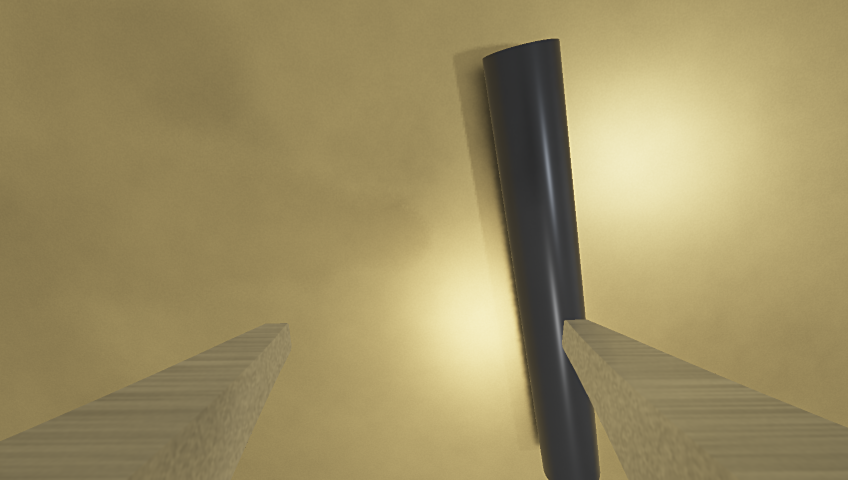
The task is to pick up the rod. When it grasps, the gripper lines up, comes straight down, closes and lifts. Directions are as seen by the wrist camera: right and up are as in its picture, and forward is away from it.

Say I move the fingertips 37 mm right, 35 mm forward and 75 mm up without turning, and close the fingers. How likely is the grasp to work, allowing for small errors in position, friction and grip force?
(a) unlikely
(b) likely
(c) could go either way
c
